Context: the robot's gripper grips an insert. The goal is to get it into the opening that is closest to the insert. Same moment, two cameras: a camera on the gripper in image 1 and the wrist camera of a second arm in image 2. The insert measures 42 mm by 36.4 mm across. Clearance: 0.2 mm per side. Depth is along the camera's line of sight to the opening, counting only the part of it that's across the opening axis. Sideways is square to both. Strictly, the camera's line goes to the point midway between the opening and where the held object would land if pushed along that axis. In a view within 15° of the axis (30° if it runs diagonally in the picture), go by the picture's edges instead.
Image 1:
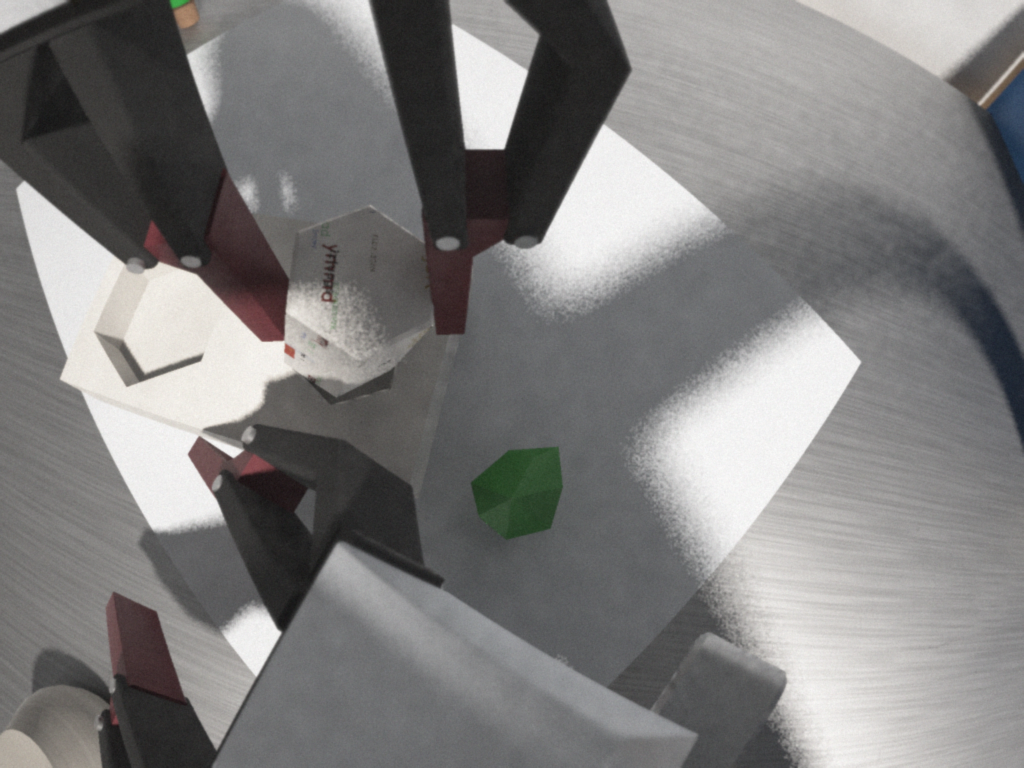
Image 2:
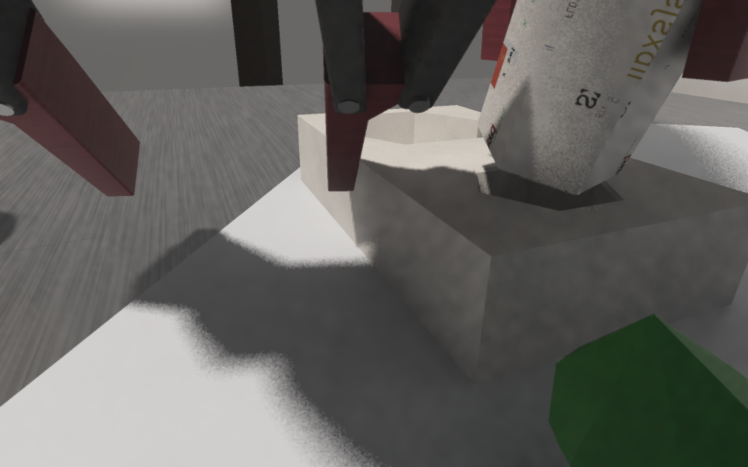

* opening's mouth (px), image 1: [348, 348]
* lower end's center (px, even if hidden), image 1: [339, 336]
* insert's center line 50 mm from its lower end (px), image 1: [361, 281]
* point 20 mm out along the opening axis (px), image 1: [335, 324]
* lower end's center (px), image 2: [545, 151]
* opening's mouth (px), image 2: [542, 183]
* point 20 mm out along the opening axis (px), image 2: [554, 114]
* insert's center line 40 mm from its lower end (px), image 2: [611, 7]
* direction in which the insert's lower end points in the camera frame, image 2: [-0.12, 0.70, 0.70]
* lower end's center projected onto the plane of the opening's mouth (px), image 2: [540, 182]
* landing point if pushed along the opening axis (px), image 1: [345, 347]
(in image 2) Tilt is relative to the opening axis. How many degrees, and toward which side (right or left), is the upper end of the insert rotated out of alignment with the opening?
13° to the right
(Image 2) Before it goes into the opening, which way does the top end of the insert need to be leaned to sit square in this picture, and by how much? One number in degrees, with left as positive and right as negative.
13°
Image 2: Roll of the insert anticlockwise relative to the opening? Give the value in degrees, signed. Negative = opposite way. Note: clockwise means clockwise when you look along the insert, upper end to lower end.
15
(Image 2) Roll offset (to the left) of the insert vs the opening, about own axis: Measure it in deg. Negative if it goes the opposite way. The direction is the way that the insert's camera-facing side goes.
-15
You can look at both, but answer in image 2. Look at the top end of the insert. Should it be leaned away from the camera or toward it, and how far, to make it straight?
Away from the camera, 17 degrees
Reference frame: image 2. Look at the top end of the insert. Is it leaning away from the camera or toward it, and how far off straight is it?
Toward the camera, 17 degrees
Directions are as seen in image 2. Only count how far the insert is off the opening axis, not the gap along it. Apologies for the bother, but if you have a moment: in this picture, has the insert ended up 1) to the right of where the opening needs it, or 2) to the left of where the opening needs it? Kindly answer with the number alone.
2
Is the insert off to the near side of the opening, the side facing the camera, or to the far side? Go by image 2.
far
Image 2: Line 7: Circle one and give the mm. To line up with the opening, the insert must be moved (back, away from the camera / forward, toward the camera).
Forward, toward the camera, 0.8 mm
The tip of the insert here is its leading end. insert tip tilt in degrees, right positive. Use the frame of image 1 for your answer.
-14
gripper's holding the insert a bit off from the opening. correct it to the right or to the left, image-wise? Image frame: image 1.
to the right
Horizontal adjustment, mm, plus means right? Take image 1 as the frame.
0.8 mm
